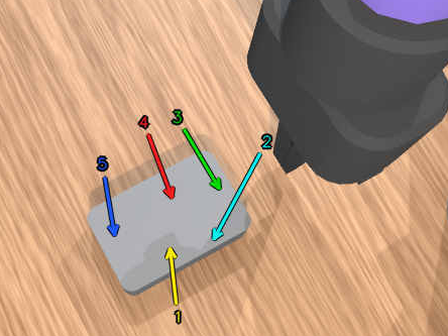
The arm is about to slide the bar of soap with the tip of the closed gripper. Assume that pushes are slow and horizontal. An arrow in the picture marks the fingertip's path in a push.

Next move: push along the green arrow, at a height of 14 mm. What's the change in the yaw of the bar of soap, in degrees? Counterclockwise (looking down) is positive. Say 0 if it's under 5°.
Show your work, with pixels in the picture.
The push goes from (184, 130) to (219, 188).
In the picture, it goes mostly down.
The center of mass is at (168, 223).
The push's line passes right of the center of mass.
Pushing down, right of the center of mass, turns it clockwise.
Answer: -27
